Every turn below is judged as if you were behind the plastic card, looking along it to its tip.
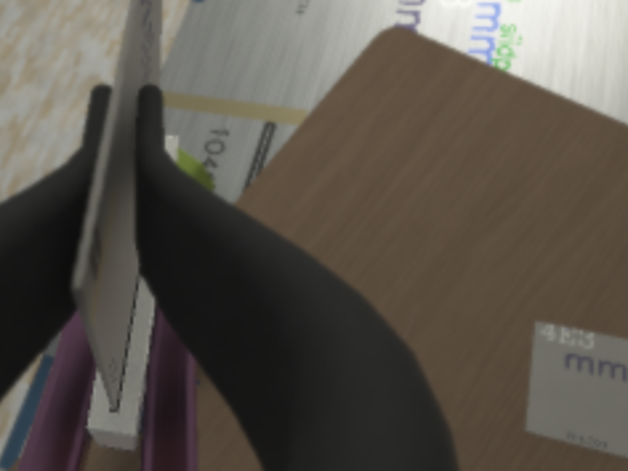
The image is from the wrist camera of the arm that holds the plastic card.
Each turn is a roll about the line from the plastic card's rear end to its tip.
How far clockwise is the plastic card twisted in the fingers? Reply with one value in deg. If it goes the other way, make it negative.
8
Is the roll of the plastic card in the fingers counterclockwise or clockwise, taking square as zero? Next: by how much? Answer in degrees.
8° clockwise
